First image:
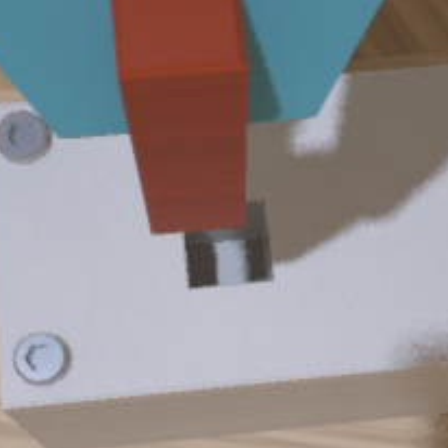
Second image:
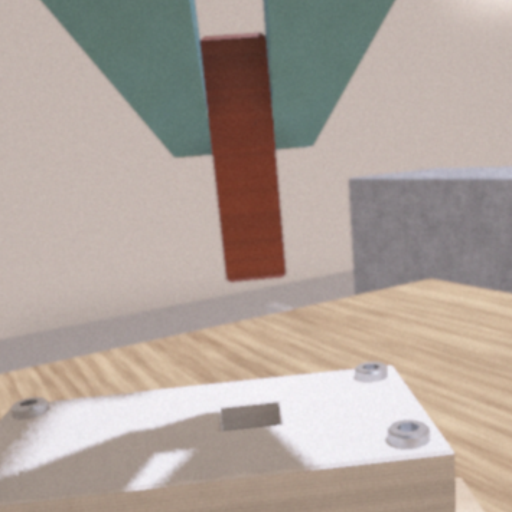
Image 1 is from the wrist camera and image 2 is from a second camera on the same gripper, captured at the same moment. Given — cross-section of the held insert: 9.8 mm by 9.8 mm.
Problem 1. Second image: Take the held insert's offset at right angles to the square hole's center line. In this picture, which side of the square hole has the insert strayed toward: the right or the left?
It has strayed toward the right.

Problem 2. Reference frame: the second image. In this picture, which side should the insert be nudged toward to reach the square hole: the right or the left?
It should be nudged toward the left.

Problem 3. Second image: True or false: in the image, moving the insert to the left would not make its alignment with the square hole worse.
True

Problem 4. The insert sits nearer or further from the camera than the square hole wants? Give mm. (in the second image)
Further, 2 mm.

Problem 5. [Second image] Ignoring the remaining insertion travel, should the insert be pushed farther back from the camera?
No.
